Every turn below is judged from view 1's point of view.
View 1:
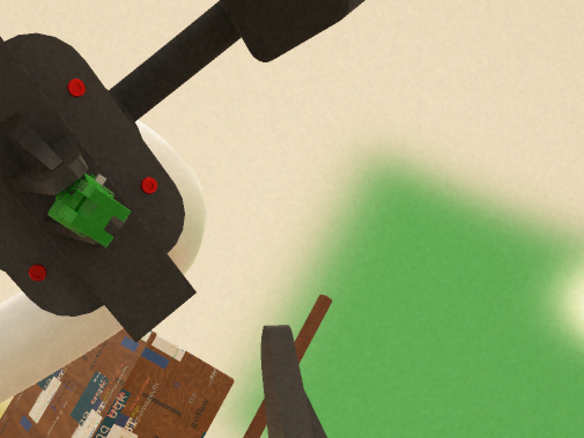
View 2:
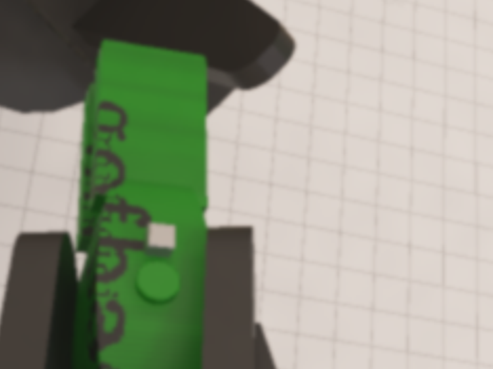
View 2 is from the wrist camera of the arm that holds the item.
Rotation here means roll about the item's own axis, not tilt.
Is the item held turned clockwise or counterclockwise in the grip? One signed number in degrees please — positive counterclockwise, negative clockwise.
18

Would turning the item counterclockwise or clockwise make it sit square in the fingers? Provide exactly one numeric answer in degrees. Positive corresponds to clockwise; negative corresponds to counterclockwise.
18
